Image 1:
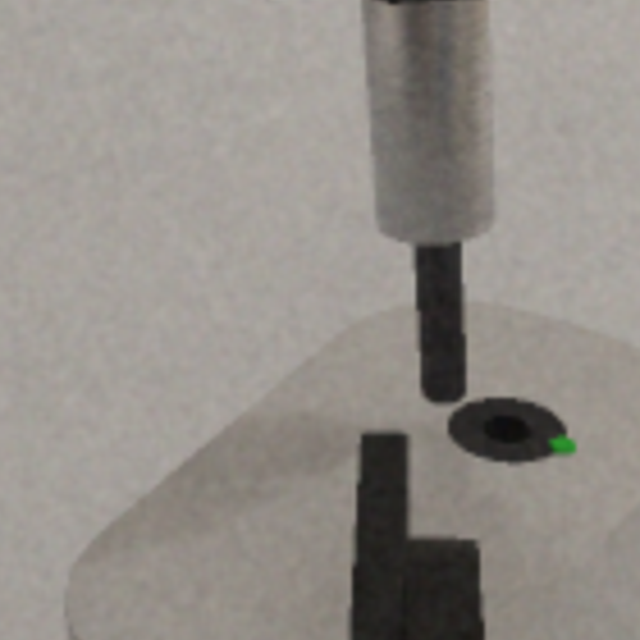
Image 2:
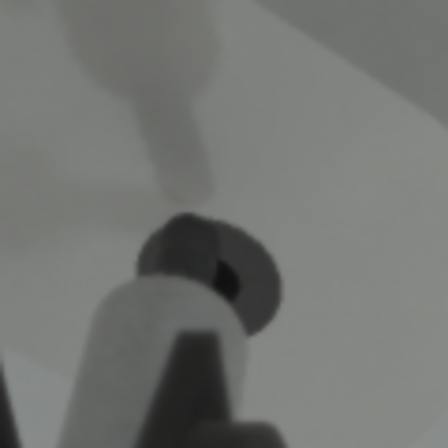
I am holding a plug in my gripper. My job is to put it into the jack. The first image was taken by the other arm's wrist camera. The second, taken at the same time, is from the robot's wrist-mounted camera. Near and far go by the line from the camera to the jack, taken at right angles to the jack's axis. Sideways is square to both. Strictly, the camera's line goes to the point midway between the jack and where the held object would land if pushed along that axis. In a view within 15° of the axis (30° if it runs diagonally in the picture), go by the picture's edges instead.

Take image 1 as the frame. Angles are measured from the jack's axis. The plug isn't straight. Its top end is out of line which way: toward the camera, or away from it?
away
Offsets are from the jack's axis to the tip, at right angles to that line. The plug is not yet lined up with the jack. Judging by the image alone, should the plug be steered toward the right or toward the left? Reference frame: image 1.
Toward the right
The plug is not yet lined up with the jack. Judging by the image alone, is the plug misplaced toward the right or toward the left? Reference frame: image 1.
Toward the left
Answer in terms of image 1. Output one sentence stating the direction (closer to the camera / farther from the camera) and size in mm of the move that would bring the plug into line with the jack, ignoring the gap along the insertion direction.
Move it 0.9 mm farther from the camera.
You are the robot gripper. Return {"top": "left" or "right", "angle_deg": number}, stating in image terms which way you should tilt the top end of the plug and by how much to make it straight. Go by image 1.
{"top": "right", "angle_deg": 6.9}
